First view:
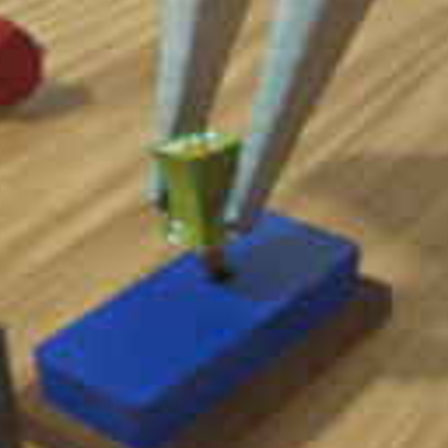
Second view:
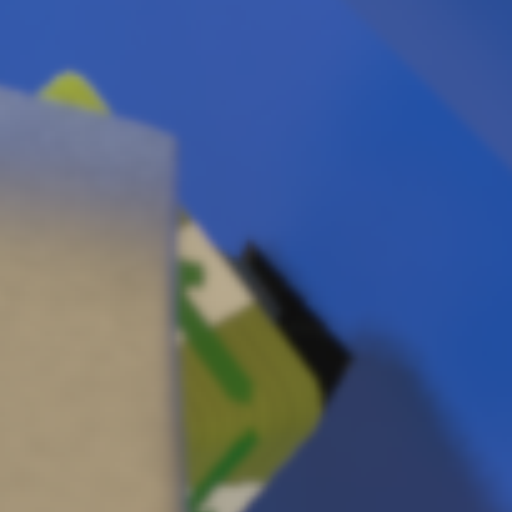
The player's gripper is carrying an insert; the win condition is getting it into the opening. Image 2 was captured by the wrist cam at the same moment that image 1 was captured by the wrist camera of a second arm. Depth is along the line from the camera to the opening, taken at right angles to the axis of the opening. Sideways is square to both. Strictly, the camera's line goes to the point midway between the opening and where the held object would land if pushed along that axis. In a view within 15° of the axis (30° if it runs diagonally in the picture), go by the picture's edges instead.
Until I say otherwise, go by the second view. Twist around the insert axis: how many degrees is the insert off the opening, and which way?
7°, clockwise
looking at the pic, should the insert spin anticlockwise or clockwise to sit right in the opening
anticlockwise
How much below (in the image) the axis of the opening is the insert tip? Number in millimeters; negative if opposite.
-2.1
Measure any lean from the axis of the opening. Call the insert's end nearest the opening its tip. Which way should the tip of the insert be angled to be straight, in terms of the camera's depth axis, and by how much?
Toward the camera, 8°
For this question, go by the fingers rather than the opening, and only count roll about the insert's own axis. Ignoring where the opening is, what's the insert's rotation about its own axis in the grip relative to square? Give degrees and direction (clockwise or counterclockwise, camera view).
19° clockwise
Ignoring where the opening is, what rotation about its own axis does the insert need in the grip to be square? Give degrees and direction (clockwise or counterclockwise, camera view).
19° counterclockwise
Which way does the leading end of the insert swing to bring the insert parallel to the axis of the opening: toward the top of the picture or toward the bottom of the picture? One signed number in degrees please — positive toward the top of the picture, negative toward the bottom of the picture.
0
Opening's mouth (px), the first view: (221, 275)
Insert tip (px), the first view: (213, 274)
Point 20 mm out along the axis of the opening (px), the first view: (216, 204)
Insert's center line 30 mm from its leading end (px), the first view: (197, 157)
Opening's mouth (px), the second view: (278, 338)
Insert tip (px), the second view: (250, 297)
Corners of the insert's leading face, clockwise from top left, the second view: (243, 262), (279, 308), (257, 333), (222, 287)
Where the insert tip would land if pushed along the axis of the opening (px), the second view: (265, 291)
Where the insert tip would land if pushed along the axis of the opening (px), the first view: (213, 277)
